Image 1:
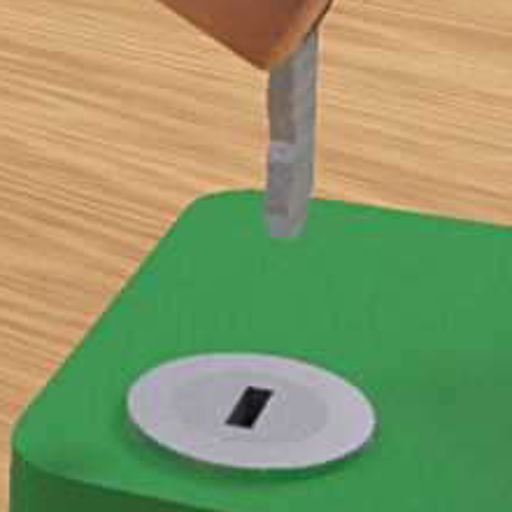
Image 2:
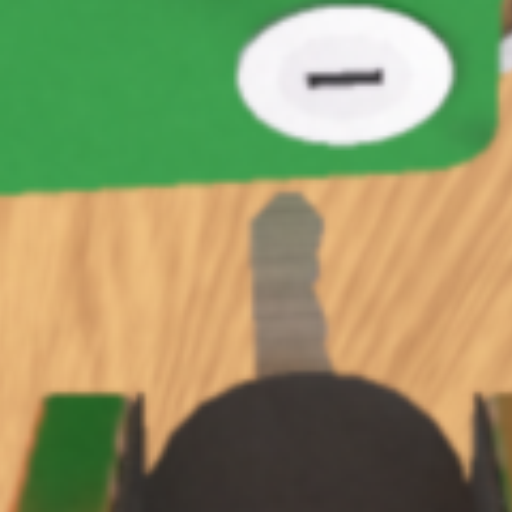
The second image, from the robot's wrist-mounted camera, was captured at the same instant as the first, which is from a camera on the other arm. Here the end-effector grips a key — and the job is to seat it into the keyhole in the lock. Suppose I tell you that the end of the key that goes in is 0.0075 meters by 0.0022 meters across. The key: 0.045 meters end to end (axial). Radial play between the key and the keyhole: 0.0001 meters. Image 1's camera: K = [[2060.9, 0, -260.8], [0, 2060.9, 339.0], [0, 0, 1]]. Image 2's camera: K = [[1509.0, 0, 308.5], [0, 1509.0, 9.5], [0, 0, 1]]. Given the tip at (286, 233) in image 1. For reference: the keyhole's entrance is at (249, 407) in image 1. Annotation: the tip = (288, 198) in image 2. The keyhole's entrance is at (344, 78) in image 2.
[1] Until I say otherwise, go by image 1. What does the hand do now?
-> Tilt the key's tail end 3° right, pivoting on its tip. Twist it 4° counterclockwise, as seen from its tail end. Move the key 2 mm left and 5 mm closer to the camera. Then guide it straight in.
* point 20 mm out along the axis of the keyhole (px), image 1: (268, 196)
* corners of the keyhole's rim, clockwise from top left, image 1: (247, 385), (274, 391), (251, 430), (223, 424)
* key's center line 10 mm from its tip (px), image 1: (288, 125)
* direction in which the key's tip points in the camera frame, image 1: [0.10, 0.88, 0.46]
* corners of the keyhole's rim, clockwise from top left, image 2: (304, 73), (383, 68), (384, 84), (306, 88)
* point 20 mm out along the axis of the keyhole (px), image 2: (351, 249)
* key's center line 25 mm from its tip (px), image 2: (304, 456)
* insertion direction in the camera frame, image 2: [-0.01, -0.74, 0.67]
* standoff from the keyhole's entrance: 14 mm
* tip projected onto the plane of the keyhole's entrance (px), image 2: (288, 78)
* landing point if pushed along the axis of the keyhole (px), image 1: (272, 381)

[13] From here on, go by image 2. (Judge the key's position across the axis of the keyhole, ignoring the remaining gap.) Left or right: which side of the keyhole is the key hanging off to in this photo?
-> left

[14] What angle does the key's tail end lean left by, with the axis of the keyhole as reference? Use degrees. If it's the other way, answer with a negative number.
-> -3

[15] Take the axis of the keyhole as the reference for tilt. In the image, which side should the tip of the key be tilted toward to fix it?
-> Right
